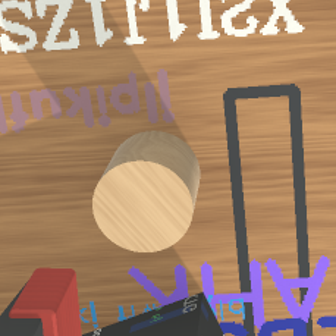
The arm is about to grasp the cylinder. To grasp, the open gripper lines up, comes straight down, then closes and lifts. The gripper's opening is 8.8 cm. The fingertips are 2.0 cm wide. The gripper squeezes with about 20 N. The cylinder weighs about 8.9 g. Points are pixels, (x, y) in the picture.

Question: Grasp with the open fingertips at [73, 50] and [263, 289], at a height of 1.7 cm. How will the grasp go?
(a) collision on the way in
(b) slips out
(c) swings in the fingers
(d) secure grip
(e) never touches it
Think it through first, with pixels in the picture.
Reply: Way in: clear.
The fingers overlap it by 0.8 cm from their tips.
Width at the pads: 2.6 cm
Once gripped, the pads press on it head-on.
Weight: about 8.9 g
Center of mass: [149, 189], 0.7 cm horizontally from the middle of where it's gripped
The pads can hold that.
Answer: d
